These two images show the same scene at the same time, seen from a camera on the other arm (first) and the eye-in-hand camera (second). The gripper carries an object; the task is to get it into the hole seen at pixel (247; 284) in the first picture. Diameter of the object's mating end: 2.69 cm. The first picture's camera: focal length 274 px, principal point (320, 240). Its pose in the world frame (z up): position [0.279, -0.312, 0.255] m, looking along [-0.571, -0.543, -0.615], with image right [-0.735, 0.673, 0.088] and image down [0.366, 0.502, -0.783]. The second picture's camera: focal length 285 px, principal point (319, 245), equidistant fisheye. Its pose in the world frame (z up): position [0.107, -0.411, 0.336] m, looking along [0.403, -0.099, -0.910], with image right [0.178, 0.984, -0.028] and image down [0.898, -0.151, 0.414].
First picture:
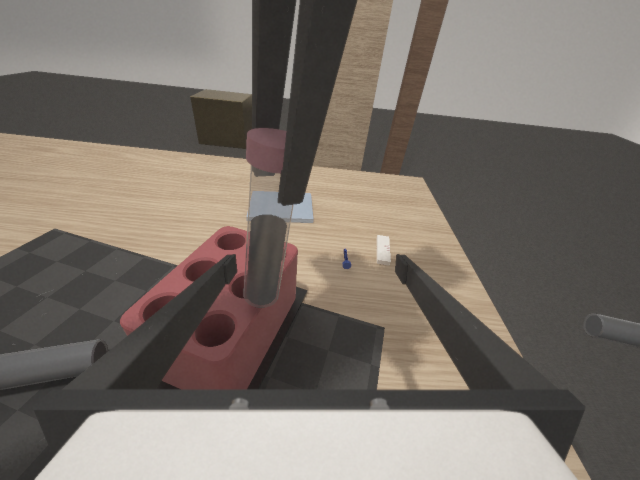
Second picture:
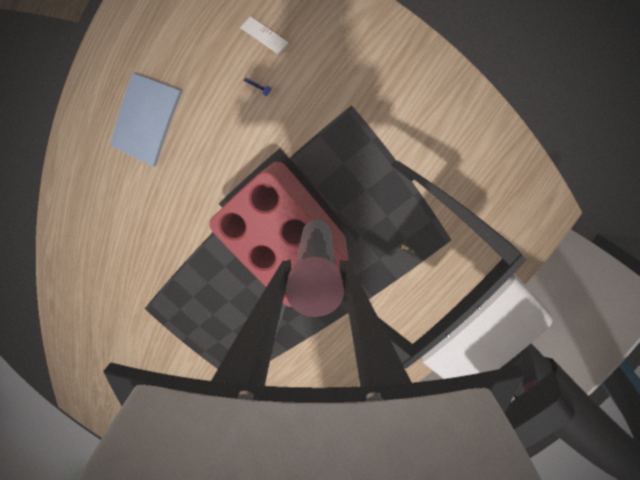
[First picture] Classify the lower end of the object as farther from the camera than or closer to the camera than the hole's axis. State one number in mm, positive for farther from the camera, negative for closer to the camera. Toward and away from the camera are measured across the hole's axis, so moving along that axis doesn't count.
-20.0

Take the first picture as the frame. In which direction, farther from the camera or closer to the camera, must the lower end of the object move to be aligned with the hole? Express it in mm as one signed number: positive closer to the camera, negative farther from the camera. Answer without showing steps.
-20.0

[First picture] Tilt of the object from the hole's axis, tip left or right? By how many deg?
left, 6.8°

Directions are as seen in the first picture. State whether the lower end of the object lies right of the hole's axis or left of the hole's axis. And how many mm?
right, 9.7 mm

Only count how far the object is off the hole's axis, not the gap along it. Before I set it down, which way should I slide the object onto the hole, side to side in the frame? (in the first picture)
Left

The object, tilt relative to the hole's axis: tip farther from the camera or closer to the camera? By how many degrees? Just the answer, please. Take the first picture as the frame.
closer, 0.5°

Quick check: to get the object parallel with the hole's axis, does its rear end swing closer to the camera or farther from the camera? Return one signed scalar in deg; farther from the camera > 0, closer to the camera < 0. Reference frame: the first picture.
-0.5
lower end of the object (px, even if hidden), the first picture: (261, 295)
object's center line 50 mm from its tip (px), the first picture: (266, 245)
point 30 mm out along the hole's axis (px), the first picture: (245, 258)
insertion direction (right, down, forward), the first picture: [-0.09, 0.78, 0.62]
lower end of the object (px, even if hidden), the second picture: (316, 233)
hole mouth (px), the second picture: (294, 232)
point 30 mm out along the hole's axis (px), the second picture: (291, 245)
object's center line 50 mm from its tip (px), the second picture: (316, 250)
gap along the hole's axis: 7.6 mm
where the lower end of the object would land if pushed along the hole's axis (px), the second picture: (317, 230)
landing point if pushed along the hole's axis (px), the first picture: (261, 301)

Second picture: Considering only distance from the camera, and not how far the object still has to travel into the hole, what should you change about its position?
Move it farther from the camera

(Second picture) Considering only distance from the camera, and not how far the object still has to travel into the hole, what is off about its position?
It is too close to the camera

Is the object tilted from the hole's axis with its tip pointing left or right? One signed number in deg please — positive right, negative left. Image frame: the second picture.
-0.3
